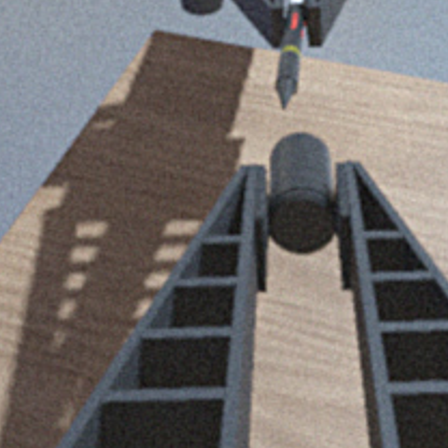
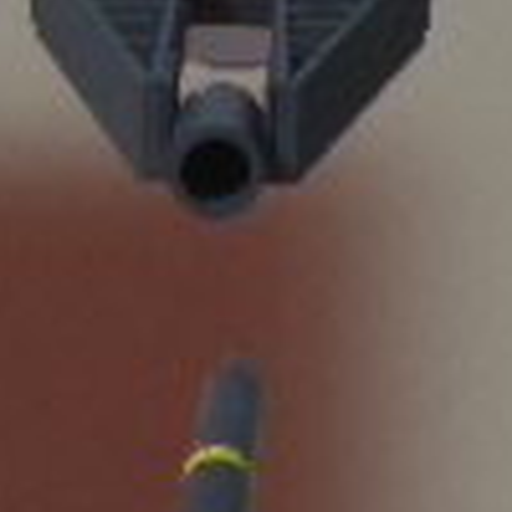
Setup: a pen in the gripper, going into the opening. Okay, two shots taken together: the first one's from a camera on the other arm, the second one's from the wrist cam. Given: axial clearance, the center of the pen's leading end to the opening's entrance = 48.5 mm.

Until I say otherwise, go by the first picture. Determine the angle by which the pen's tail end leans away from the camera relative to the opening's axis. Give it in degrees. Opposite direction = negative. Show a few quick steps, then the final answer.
Leading end at [283, 109]
50 mm back along its center line: [291, 50]
If it were straight, that would be at [284, 50]
The difference has a component of 0.3 px toward the camera
At about 2.7 px/mm, that's 0.3 / 2.7 = 0.1 mm
Its tail end leans asin(0.1 / 50) = 0° that way
Answer: 0

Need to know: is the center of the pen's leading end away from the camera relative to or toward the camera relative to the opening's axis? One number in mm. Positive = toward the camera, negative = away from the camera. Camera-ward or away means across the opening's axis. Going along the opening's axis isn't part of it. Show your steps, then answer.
The first picture: leading end at [283, 109], opening at [300, 160]
The second picture: leading end at [241, 344], opening at [215, 172]
Let g be the gap along the axis, d the offset away from the first picture's camera, and s the offset to the right in the first picture
s ≈ -4.3 mm
In the first picture it looks 14.7 mm out along the axis: 0.46 g - 0.89 d - 0.02 s = 14.7
In the second picture it looks 21.4 mm out along the axis: 0.28 g + 0.96 d + 0.08 s = 21.4
Solving: g = 48.3 mm, d = 8.6 mm
Answer: -8.6

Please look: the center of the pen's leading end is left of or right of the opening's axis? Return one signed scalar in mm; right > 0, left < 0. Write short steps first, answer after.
Leading end at [283, 109], opening at [300, 160]
Gap along the axis ≈ 48.5 mm
Pushed straight in, it lands at [282, 193]
Its miss has a component of 18.2 px left
Scale that way ≈ 4.22 px/mm
Offset = 18.2 / 4.22 = 4.3 mm
Answer: -4.3

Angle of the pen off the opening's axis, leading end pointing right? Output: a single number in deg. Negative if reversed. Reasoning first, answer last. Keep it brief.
Leading end at [283, 109]
50 mm back along its center line: [291, 50]
If it were straight, that would be at [284, 50]
The difference has a component of 7.1 px right
At about 2.86 px/mm, that's 7.1 / 2.86 = 2.5 mm
Its tail end leans asin(2.5 / 50) = 3° that way, so its leading end points left
Answer: -3
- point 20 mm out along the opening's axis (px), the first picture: [299, 123]
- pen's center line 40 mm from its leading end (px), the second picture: [218, 476]
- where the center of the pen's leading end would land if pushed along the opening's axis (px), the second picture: [244, 228]

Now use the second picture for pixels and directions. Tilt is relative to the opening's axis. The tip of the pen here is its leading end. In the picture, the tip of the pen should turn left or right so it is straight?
left

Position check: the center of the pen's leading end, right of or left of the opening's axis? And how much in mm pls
right, 4.8 mm

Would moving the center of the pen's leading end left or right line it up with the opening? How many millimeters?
left, 4.8 mm
